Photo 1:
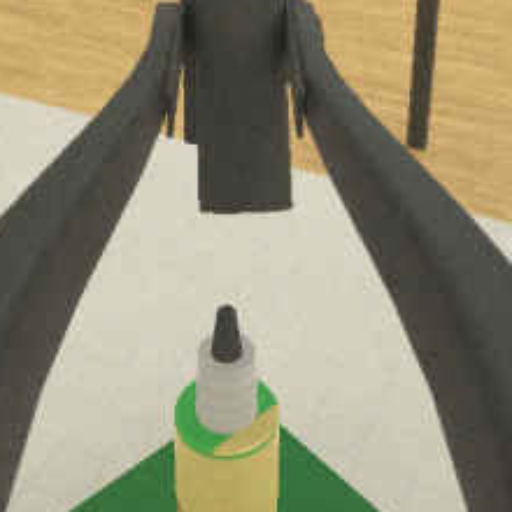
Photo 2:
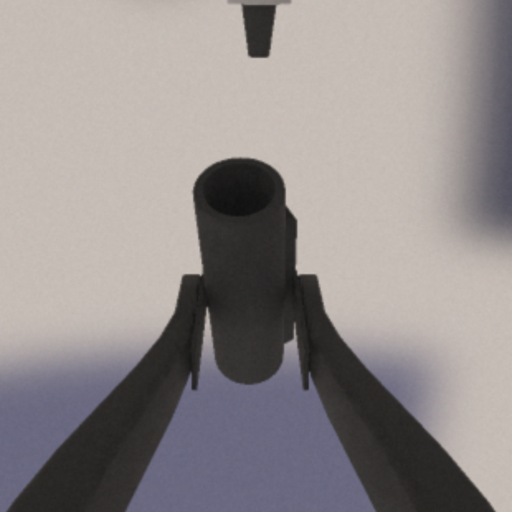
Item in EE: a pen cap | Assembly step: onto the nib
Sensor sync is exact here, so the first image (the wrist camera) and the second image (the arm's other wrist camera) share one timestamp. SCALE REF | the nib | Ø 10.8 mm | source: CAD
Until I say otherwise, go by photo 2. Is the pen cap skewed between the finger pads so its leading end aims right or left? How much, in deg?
2° left
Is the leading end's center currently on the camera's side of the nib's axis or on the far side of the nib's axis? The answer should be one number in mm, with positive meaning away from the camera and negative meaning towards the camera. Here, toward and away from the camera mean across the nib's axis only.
-1.6
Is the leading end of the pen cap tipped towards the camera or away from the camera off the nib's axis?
towards
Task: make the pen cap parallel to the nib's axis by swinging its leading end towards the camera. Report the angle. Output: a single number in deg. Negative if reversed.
-31
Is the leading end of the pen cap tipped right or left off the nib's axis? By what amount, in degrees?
2° left
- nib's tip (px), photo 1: (226, 311)
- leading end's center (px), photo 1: (245, 210)
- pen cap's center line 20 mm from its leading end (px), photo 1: (241, 82)
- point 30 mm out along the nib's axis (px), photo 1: (226, 154)
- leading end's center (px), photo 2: (239, 189)
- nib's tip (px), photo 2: (258, 56)
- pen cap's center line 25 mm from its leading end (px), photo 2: (244, 280)
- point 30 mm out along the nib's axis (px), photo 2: (258, 239)
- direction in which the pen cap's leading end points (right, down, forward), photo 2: [-0.03, -0.61, -0.79]
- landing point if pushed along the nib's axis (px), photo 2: (238, 57)
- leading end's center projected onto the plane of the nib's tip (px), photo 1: (245, 318)
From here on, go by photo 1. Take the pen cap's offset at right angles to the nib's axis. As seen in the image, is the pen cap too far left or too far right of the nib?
Too far right
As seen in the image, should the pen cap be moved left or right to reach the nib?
Left
